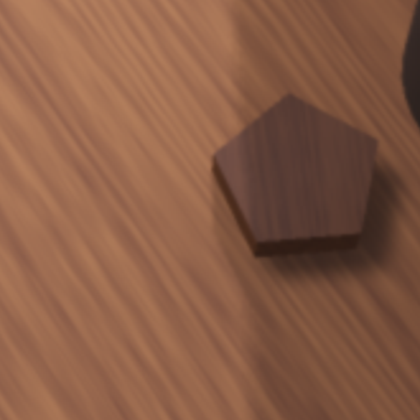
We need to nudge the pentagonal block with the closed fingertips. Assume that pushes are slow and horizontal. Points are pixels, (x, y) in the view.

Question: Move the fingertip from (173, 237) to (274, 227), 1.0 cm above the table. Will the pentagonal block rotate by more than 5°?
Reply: Yes
